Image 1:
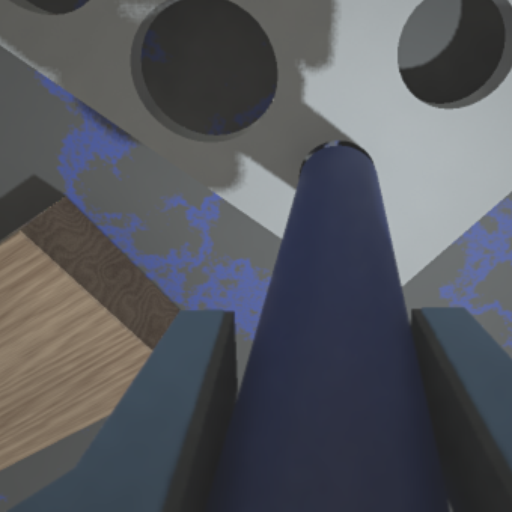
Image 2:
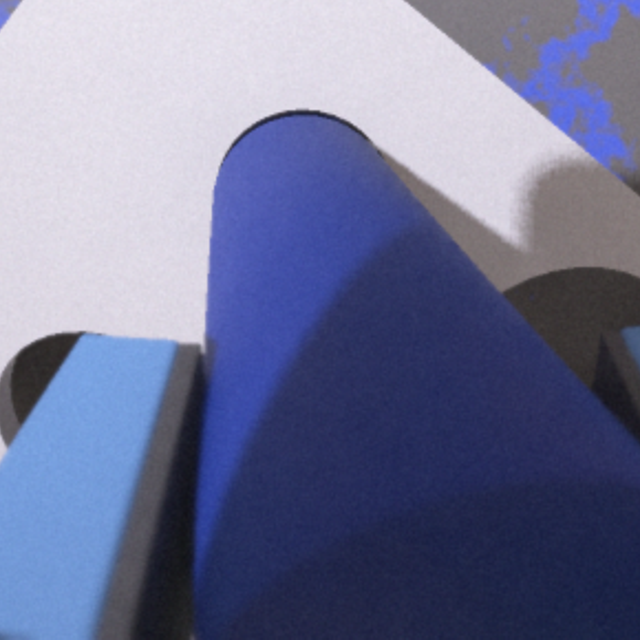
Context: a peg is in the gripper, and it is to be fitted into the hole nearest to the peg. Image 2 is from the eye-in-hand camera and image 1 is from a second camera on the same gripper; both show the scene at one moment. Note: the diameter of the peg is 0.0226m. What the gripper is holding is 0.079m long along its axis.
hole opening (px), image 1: (337, 176)
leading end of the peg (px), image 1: (338, 182)
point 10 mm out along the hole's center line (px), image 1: (341, 192)
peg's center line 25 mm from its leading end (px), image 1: (336, 231)
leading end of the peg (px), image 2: (303, 203)
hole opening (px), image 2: (303, 196)
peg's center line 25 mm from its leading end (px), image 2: (325, 270)
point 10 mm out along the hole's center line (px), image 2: (300, 218)
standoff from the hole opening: 4 mm
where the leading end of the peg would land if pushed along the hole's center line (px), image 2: (304, 196)
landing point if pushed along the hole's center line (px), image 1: (337, 176)
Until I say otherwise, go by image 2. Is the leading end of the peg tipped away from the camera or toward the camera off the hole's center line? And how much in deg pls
2° away
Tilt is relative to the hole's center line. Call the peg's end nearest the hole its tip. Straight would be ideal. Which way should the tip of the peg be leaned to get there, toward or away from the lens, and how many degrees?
Toward the lens, 2°
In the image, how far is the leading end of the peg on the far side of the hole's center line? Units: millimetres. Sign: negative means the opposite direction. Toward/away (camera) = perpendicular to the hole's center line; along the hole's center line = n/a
0
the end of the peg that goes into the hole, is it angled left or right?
left
